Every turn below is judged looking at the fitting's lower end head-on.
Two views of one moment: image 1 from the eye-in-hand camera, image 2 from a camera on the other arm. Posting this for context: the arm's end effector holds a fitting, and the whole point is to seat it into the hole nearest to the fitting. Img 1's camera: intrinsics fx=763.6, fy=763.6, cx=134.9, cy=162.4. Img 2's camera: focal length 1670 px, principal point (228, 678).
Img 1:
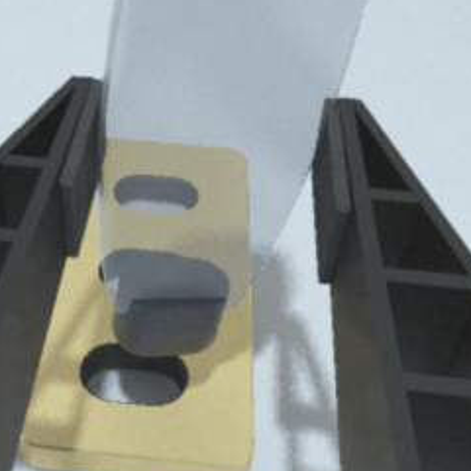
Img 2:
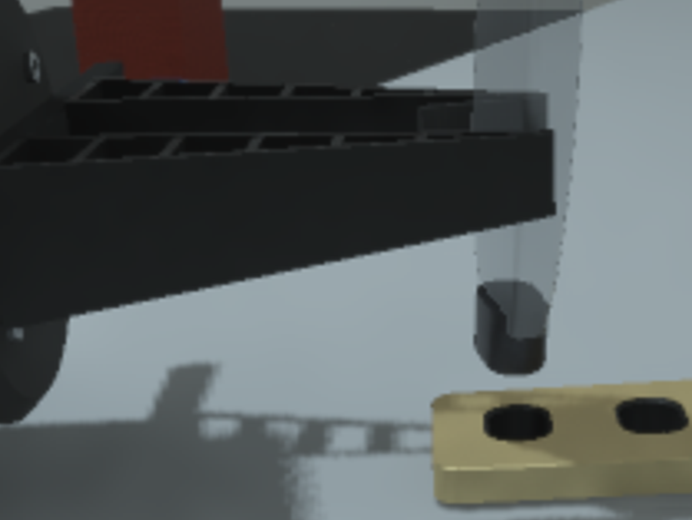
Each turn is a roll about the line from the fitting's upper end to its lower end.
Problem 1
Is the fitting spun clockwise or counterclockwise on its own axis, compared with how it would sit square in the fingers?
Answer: clockwise

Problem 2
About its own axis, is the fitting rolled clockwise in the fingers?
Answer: yes
